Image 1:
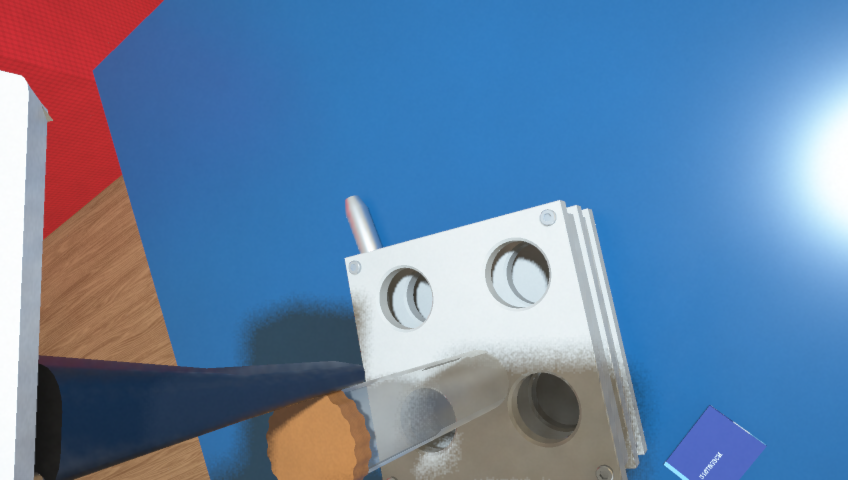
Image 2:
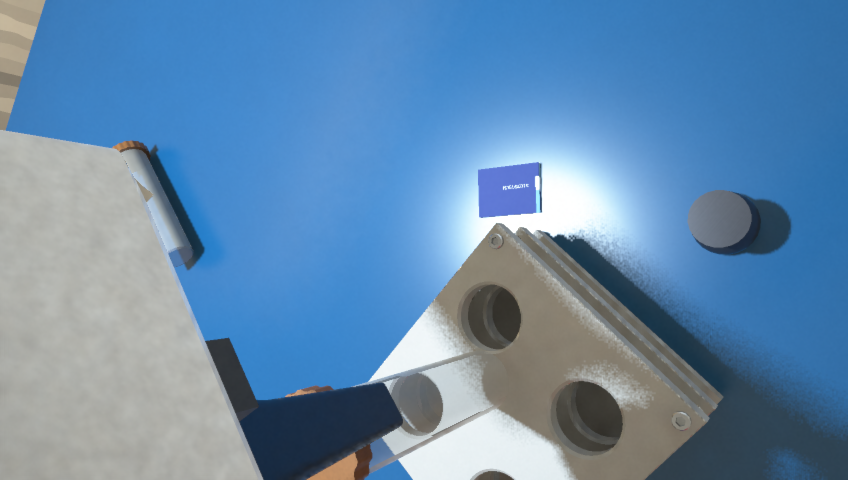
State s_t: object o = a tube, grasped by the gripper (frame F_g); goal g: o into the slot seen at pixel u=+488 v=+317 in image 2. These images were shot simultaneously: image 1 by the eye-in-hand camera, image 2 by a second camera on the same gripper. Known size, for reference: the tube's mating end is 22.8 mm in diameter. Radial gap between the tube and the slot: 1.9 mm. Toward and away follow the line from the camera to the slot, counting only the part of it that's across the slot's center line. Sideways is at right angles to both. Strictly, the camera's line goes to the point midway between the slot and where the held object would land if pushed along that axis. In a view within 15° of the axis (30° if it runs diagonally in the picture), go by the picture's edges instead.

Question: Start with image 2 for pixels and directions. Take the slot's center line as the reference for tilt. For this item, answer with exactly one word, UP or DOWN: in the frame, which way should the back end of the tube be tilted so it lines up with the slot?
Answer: UP
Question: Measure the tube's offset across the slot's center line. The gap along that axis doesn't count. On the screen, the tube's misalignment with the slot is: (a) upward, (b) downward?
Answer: (b) downward
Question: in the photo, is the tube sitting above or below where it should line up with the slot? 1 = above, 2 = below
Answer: 2
